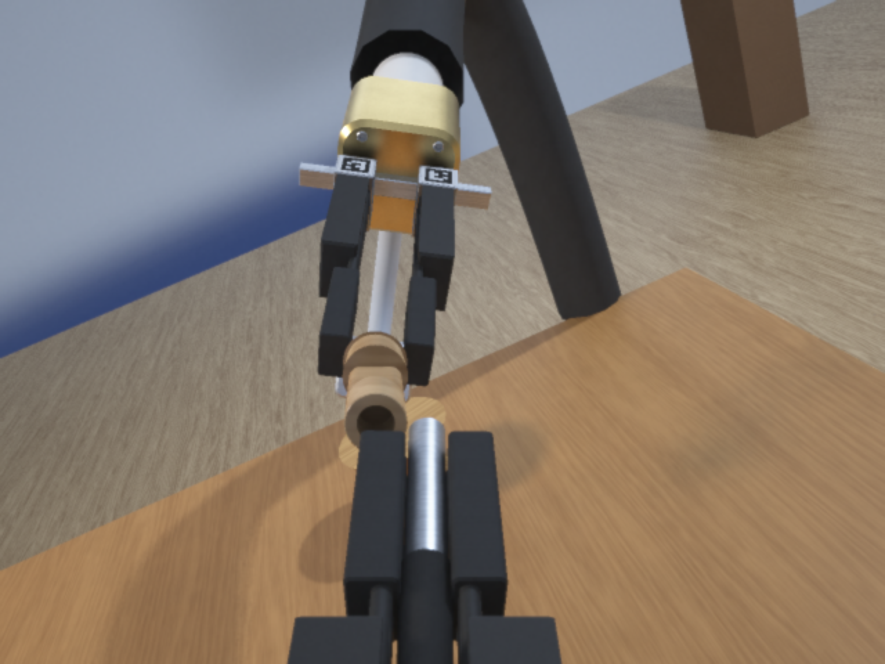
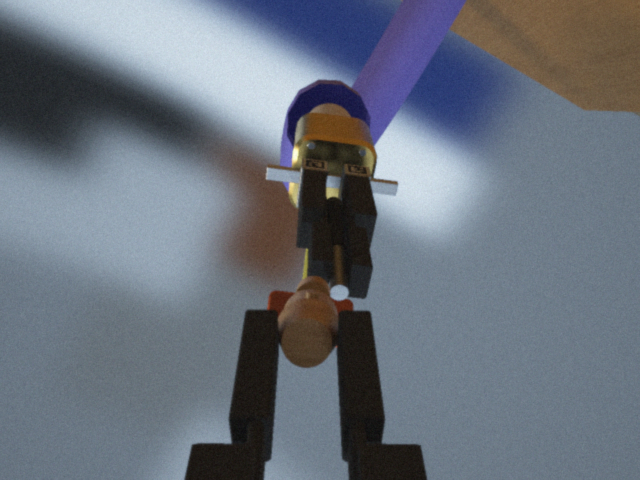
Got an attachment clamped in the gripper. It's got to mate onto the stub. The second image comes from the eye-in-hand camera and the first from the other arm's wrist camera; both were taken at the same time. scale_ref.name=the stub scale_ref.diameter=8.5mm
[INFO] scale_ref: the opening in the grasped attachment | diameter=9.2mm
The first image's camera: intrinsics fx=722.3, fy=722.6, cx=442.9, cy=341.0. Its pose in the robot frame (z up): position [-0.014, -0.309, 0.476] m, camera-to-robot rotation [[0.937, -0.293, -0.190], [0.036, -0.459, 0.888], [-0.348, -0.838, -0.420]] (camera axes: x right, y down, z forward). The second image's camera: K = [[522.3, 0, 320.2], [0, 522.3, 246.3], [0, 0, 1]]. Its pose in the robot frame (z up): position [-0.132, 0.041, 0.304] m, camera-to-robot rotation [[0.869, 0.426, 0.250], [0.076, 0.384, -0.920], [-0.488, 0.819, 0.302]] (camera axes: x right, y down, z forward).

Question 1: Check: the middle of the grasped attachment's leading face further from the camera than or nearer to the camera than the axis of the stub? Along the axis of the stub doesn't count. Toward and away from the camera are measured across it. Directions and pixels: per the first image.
further
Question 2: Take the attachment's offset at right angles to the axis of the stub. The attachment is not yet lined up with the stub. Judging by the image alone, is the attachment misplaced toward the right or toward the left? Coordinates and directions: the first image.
Toward the left
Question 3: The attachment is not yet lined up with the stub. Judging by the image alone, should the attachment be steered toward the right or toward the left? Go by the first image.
Toward the right
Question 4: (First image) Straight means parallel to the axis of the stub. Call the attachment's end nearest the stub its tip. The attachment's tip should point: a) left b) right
a
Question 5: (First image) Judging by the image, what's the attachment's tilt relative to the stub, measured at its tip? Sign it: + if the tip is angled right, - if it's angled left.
3°
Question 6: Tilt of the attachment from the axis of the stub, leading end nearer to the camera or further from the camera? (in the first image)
nearer
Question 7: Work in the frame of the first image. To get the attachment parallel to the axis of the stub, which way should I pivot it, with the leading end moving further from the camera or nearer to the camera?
further
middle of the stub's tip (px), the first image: [427, 431]
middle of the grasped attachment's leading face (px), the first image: [375, 423]
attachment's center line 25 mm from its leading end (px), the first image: [375, 395]
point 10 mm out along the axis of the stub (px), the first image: [427, 403]
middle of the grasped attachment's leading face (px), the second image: [313, 292]
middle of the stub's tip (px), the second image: [339, 292]
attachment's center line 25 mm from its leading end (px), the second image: [311, 304]
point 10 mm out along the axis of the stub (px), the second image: [340, 305]
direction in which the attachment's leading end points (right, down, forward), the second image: [0.01, -0.10, 1.00]
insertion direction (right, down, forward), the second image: [-0.01, -0.49, 0.87]
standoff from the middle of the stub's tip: 4.9 mm
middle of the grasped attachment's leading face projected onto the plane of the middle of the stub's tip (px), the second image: [313, 286]
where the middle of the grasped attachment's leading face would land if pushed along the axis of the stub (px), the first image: [374, 437]
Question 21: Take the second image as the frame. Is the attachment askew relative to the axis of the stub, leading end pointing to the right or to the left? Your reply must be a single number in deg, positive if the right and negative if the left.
0
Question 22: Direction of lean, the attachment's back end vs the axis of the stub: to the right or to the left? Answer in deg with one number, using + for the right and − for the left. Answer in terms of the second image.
0
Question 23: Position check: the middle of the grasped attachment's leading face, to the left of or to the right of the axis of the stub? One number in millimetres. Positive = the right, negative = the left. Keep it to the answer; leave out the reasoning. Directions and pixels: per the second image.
-11.7
